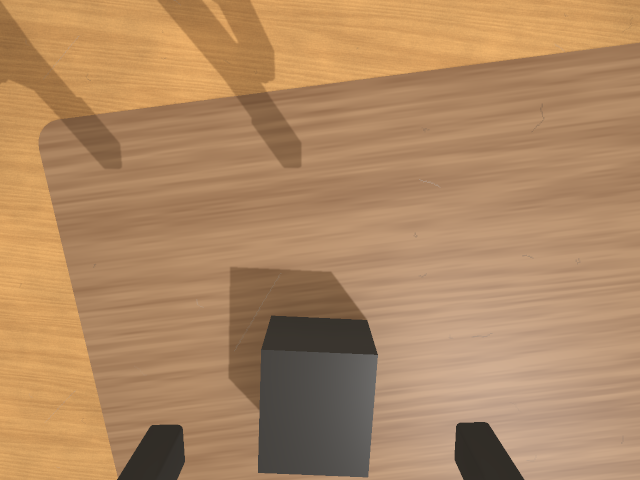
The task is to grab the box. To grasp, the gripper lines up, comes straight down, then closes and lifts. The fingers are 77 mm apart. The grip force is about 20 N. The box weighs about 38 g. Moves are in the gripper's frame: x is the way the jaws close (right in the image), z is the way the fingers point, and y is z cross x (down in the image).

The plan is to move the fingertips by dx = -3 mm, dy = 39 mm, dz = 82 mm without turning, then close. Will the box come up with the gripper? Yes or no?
Yes

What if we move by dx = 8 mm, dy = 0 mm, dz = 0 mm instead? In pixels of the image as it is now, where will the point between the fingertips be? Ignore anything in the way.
[346, 442]

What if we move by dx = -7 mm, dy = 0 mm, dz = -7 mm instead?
[292, 458]

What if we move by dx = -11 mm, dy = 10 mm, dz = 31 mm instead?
[288, 414]

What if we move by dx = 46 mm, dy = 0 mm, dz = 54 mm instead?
[432, 356]

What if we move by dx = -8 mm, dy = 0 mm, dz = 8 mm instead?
[294, 426]

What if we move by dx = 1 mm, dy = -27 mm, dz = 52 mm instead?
[321, 296]

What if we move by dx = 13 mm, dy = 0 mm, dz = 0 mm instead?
[366, 441]
